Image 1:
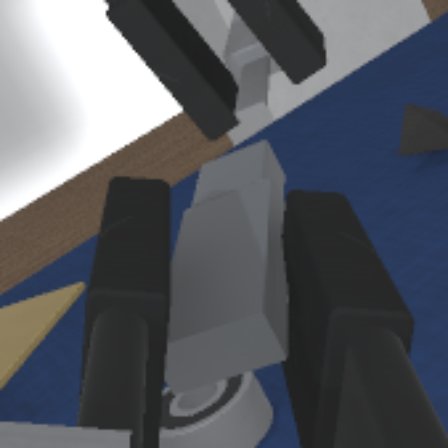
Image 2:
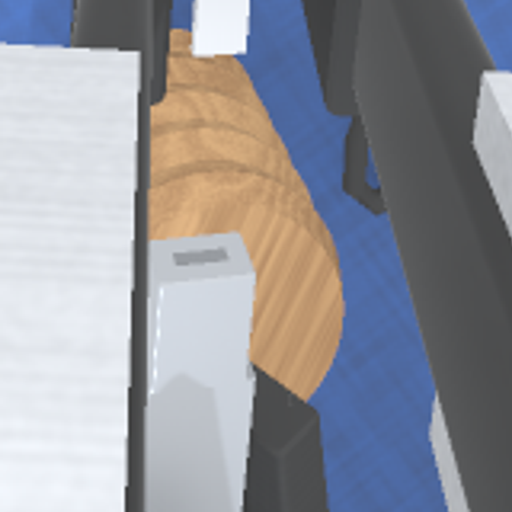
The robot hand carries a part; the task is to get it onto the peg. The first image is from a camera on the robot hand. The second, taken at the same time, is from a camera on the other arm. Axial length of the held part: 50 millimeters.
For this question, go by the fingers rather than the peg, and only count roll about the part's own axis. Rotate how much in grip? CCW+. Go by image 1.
-31°
